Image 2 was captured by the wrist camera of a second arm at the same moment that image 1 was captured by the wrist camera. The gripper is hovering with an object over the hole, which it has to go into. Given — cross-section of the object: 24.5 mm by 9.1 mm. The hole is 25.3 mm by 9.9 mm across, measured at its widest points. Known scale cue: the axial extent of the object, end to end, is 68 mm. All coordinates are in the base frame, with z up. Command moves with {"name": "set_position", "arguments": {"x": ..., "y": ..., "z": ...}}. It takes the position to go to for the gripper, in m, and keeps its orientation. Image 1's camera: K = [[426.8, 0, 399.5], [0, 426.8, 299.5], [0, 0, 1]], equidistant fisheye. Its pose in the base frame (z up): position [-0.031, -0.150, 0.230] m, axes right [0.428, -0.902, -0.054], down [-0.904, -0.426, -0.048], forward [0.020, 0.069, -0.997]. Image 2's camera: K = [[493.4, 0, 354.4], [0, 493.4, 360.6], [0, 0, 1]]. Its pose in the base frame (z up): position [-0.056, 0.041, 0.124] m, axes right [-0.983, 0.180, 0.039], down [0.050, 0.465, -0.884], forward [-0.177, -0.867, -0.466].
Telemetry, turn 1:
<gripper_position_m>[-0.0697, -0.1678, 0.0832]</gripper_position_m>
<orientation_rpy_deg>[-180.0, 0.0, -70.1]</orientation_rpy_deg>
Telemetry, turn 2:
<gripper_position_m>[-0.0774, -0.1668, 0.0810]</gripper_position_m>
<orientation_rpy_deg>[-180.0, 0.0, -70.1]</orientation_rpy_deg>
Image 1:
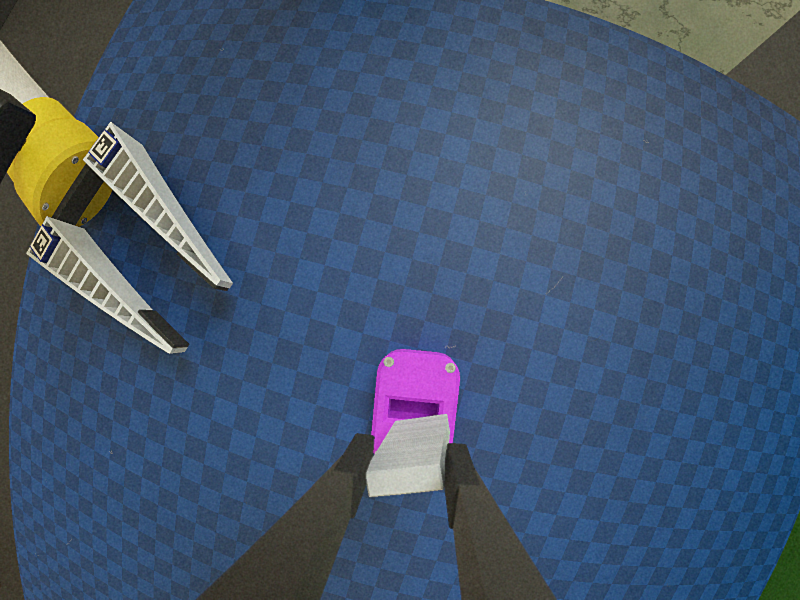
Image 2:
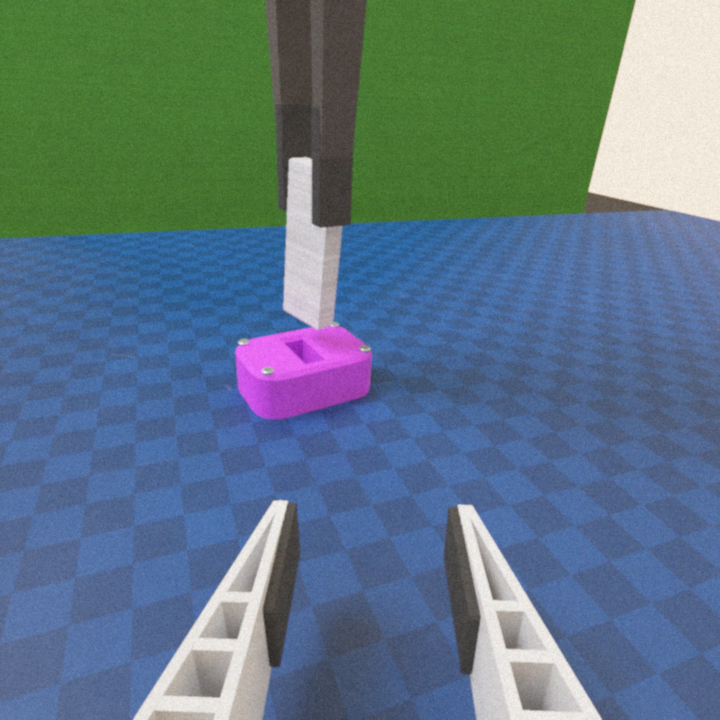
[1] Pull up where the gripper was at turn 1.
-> [-0.0697, -0.1678, 0.0832]

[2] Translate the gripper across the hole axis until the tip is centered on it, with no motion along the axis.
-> {"name": "set_position", "arguments": {"x": -0.0754, "y": -0.1607, "z": 0.0810}}

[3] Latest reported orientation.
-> [-180.0, 0.0, -70.1]

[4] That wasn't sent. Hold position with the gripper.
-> {"name": "set_position", "arguments": {"x": -0.0774, "y": -0.1668, "z": 0.0810}}
